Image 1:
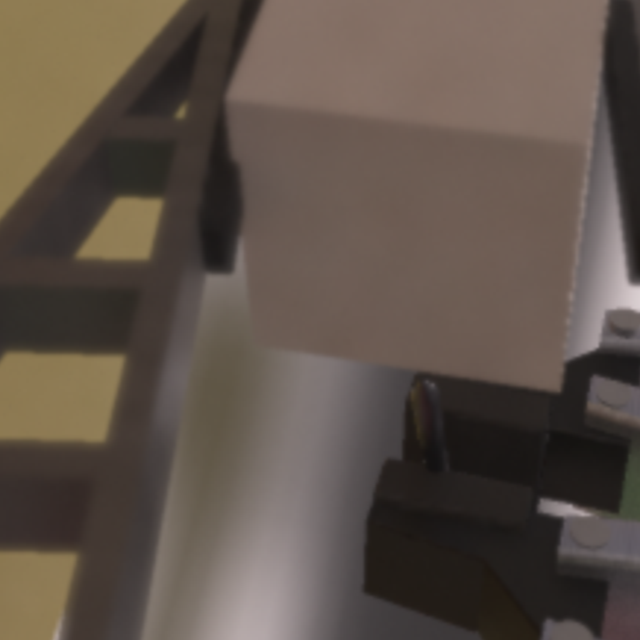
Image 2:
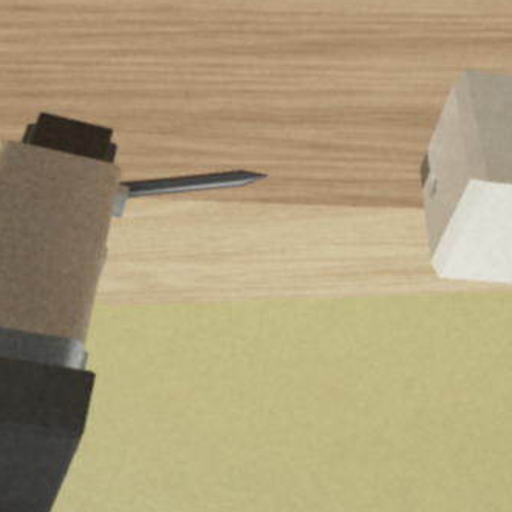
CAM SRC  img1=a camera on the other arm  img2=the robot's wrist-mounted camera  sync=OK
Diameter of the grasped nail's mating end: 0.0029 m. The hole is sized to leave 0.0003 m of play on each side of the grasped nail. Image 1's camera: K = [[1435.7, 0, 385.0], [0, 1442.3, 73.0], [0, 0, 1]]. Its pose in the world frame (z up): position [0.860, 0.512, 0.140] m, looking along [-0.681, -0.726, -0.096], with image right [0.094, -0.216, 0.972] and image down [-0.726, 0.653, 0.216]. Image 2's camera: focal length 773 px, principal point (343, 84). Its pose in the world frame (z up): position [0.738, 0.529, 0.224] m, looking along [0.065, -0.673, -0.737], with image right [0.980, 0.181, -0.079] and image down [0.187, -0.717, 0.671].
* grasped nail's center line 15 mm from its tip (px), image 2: (183, 184)
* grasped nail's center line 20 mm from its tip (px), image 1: (432, 439)
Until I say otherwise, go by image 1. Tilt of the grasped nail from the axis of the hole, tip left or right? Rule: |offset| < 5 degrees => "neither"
neither
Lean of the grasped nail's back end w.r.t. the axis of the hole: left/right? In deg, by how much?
3 degrees right
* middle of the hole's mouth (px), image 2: (432, 185)
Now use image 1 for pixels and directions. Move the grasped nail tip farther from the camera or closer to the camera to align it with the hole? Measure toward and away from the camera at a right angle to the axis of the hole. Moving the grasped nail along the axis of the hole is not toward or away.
closer
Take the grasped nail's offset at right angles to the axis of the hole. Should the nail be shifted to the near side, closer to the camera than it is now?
Yes
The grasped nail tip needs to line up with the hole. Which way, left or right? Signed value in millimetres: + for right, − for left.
0
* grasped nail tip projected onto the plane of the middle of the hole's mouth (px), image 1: (423, 184)
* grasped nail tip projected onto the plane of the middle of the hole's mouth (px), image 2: (428, 190)
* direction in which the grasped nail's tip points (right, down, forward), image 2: [0.99, -0.11, -0.06]
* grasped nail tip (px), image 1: (422, 381)
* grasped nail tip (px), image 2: (267, 175)
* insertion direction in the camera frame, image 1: [-0.01, -0.75, -0.67]
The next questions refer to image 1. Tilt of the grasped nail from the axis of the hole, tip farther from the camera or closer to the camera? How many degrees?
17 degrees closer
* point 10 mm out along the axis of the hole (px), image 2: (377, 180)
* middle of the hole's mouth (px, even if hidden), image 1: (426, 203)
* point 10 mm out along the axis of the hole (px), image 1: (426, 278)
